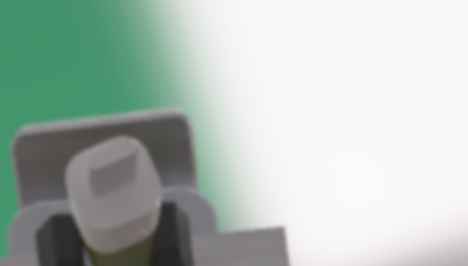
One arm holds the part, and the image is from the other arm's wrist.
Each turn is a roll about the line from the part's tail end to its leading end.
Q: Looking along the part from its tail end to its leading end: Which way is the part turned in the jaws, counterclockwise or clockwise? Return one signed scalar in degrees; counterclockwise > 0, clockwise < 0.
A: -17
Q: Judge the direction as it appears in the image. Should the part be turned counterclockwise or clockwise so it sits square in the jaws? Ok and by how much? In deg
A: Clockwise, 17°
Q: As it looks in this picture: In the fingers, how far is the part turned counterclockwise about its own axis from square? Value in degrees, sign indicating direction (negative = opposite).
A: 17
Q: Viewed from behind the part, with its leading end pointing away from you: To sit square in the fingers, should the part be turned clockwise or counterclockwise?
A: Counterclockwise
